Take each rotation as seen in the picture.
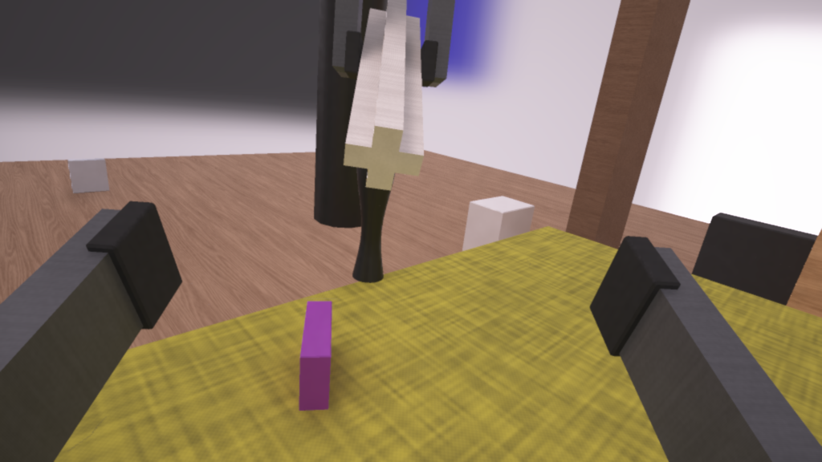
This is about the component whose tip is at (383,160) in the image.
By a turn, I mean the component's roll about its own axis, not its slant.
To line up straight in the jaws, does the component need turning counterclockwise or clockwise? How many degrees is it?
counterclockwise, 4.0°
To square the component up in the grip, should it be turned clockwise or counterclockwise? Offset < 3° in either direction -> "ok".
counterclockwise
